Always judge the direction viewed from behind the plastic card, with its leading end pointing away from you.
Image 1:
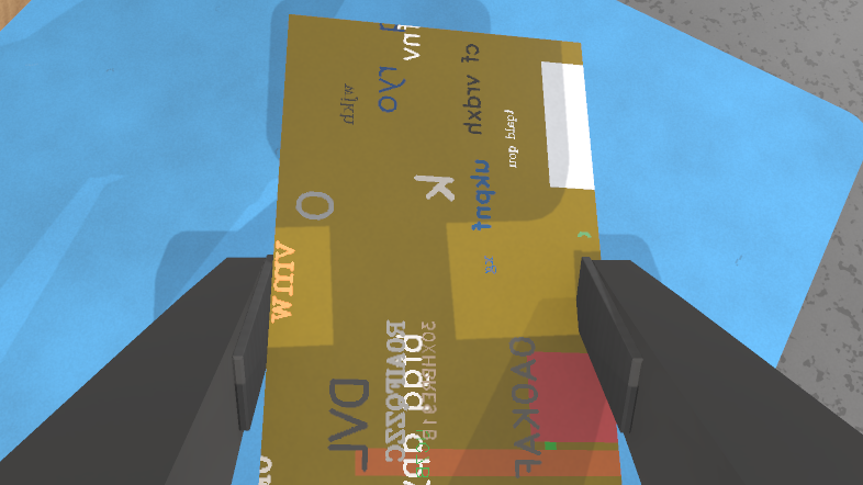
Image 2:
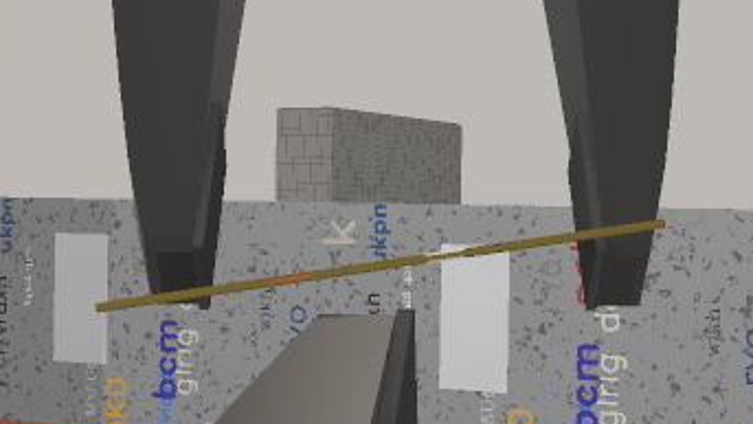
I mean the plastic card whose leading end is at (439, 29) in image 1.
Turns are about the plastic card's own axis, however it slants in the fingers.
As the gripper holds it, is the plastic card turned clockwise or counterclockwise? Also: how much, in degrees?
Clockwise, 9 degrees

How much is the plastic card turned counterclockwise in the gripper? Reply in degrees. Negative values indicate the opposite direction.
-9
